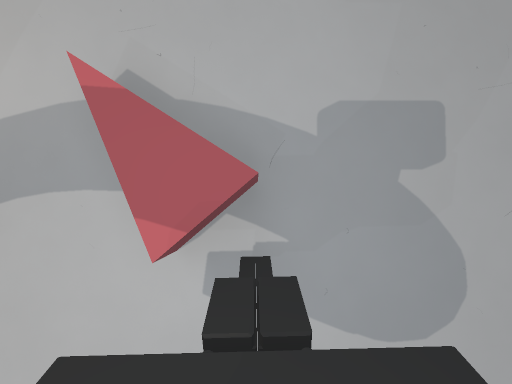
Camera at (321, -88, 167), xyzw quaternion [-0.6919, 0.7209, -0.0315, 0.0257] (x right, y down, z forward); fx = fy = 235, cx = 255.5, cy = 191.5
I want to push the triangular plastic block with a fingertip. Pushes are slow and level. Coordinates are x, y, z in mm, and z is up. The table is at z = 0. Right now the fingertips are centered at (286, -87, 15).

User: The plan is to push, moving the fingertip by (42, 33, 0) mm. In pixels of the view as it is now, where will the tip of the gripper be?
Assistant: (201, 201)

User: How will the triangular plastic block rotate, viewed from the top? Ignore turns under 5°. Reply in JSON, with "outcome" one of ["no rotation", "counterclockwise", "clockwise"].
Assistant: {"outcome": "no rotation"}
